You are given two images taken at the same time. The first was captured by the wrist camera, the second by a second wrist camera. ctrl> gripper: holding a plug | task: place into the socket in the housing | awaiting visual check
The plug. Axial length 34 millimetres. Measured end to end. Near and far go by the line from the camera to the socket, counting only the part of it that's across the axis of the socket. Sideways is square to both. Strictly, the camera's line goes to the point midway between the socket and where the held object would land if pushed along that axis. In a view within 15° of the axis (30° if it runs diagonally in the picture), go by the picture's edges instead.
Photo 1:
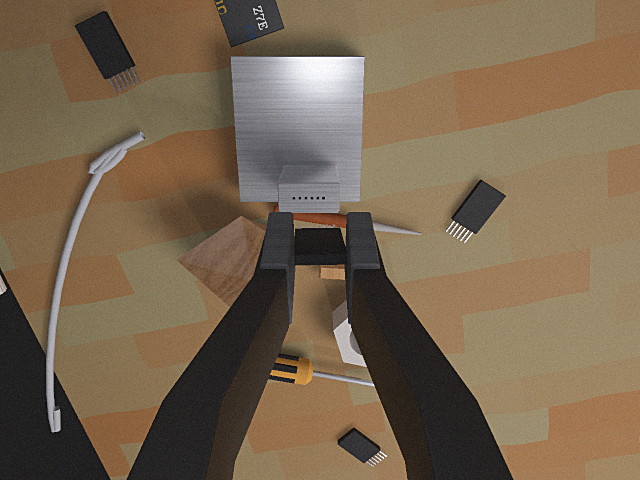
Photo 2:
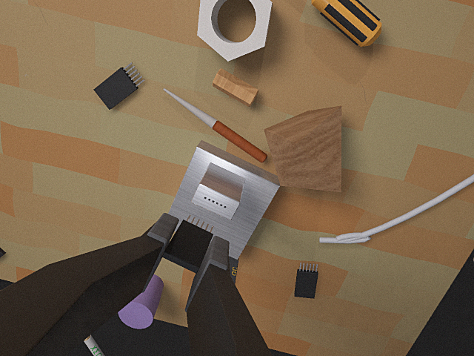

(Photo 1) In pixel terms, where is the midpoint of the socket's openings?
x=308, y=198
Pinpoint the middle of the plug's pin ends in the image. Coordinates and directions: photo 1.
x=316, y=225
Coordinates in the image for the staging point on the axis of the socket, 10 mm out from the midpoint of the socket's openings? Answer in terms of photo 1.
x=308, y=205
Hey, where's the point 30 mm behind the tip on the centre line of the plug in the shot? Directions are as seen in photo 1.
x=320, y=255
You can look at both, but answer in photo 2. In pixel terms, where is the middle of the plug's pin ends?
x=201, y=221
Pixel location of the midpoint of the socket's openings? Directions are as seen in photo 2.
x=215, y=202
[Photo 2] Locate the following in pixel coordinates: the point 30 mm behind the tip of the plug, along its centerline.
x=182, y=257
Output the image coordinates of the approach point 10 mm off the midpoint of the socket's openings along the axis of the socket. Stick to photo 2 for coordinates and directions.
x=212, y=210
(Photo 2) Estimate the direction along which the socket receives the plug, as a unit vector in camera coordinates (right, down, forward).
[0.11, -0.40, 0.91]
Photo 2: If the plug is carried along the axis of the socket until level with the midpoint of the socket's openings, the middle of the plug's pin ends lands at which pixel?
x=211, y=196
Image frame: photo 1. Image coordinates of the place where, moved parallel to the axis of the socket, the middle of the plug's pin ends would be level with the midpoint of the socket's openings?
x=317, y=203
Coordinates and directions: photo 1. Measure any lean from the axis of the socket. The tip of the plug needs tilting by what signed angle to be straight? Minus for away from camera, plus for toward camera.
+2°
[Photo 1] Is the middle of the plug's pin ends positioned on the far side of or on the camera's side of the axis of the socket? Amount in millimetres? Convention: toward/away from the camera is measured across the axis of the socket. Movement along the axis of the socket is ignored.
far side, 2 mm
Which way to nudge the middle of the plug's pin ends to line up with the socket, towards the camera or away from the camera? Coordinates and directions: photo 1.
towards
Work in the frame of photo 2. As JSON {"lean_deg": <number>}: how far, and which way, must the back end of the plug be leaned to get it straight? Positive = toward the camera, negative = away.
{"lean_deg": 2}
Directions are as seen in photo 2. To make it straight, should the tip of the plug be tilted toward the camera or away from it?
The tip should be tilted 2° away from the camera.
